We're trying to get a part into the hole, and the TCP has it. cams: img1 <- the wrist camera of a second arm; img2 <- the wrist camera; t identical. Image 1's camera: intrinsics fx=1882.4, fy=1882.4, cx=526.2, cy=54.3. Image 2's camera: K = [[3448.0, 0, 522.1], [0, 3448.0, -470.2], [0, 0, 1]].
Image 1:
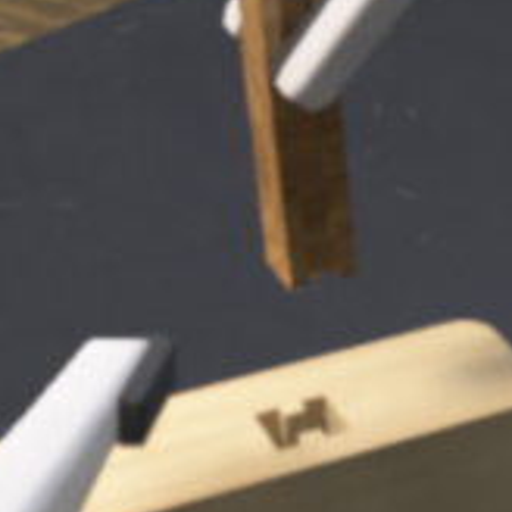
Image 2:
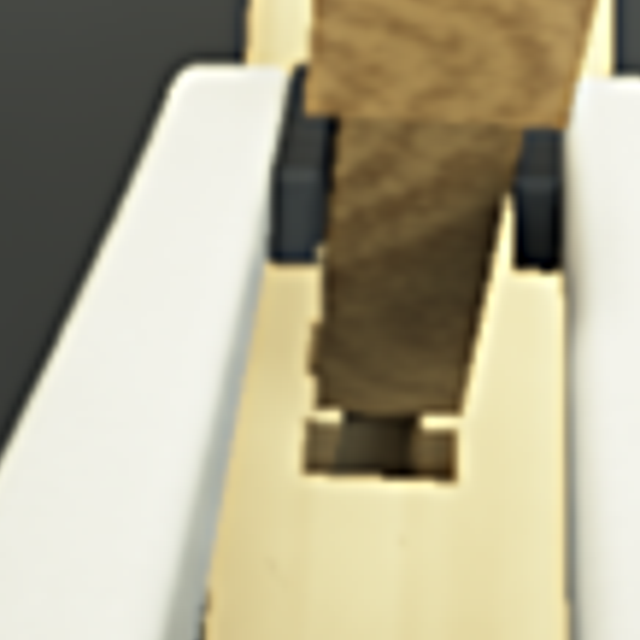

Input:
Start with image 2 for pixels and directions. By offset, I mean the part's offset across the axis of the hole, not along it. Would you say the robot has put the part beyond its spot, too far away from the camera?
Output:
No
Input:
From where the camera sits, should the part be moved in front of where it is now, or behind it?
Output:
behind
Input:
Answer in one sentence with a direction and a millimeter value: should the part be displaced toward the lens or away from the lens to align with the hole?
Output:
It should be displaced 2.9 mm away from the lens.
